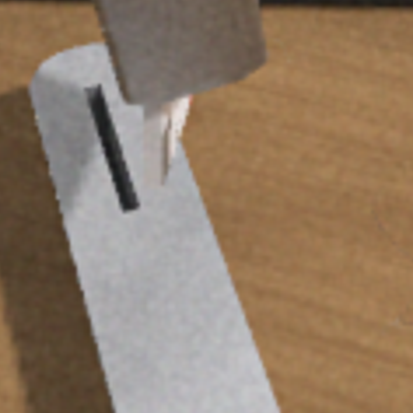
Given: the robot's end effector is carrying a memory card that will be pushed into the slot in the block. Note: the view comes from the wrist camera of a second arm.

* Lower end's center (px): x=177, y=116
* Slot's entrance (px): x=111, y=145
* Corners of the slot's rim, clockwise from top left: x=83, y=88, x=100, y=84, x=140, y=208, x=122, y=212
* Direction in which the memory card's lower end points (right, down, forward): [-0.08, 0.65, 0.76]
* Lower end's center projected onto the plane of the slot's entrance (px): x=188, y=207

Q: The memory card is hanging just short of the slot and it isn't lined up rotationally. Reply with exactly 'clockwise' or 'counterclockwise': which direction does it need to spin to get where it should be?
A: counterclockwise

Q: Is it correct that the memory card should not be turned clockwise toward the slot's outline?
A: Yes

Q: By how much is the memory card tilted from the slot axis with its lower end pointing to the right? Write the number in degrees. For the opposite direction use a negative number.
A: -5

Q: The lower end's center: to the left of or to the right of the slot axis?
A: Right

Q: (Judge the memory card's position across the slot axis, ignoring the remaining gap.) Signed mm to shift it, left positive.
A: 8.9 mm

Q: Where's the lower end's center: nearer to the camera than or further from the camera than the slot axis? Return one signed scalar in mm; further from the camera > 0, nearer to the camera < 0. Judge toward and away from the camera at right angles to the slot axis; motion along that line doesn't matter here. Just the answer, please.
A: -13.1

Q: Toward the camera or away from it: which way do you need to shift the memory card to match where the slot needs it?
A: Away
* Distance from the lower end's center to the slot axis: 15.8 mm
